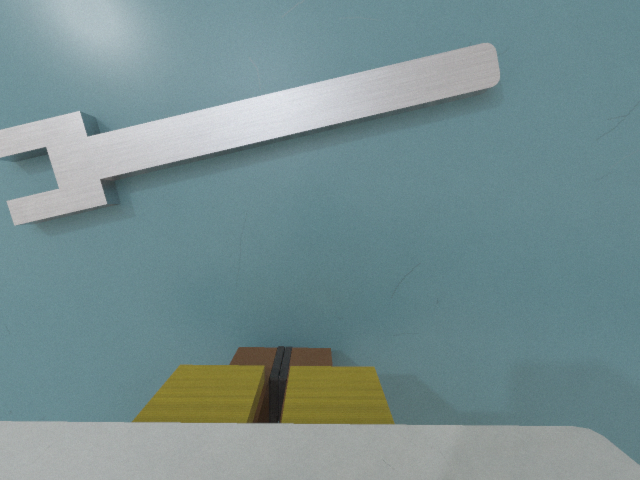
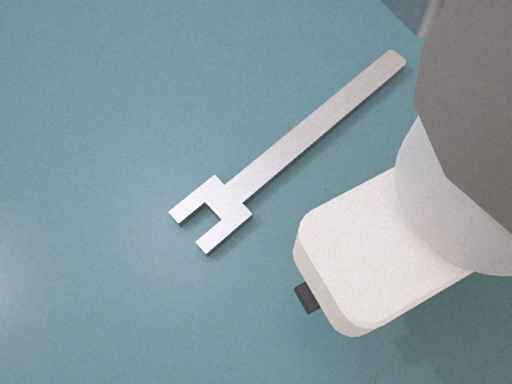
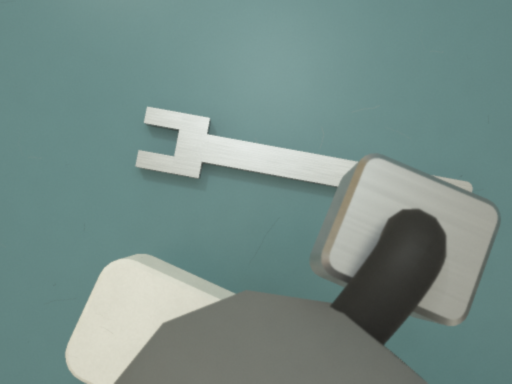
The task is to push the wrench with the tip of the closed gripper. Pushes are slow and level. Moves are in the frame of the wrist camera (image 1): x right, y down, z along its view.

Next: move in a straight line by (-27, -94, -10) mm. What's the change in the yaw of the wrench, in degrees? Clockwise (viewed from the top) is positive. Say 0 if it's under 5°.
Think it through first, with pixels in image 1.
The push goes from (285, 365) to (195, 80).
In image 1, it goes mostly up.
The center of mass is at (226, 130).
The push's line passes left of the center of mass.
Pushing up, left of the center of mass, turns it clockwise.
Answer: 14

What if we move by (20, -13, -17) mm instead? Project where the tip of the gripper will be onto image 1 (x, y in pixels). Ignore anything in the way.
(347, 343)

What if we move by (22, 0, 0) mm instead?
(347, 365)
